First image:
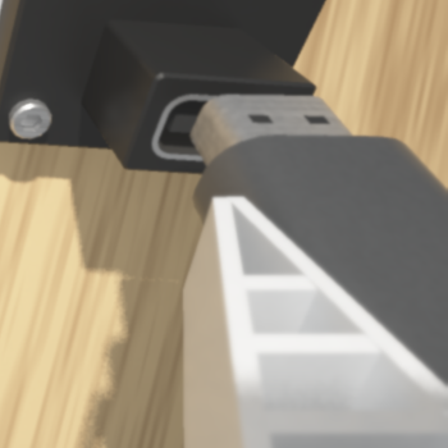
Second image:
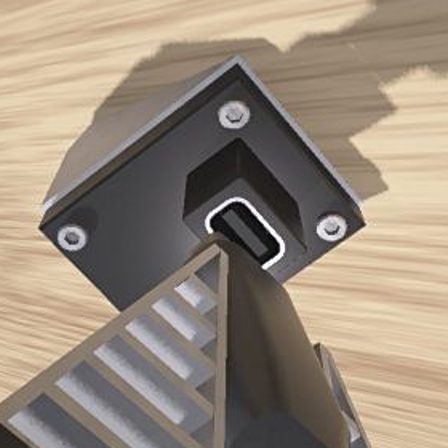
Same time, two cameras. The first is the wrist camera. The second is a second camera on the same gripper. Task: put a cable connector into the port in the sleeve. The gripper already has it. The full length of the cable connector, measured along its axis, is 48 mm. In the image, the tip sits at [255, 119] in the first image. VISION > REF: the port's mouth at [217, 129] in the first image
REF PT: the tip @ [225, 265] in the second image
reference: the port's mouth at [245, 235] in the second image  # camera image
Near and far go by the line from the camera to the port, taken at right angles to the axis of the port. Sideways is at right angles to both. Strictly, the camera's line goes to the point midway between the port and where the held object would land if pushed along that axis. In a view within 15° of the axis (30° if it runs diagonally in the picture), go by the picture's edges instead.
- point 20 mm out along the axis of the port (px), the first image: [316, 234]
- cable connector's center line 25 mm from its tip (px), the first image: [384, 304]
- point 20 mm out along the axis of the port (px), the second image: [249, 303]
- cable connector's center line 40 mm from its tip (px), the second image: [273, 418]
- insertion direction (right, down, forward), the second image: [0.00, -0.26, 0.96]
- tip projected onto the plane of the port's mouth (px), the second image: [225, 249]
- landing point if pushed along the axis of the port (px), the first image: [231, 97]
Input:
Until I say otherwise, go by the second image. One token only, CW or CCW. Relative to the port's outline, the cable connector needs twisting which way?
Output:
CW
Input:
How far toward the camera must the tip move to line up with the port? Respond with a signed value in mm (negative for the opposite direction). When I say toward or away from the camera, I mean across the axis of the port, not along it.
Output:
2.8
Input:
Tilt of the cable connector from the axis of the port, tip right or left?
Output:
left
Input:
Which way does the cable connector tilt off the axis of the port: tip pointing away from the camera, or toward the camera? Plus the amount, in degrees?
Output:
away, 6°
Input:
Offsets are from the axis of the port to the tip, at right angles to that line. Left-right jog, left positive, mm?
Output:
-3.7 mm
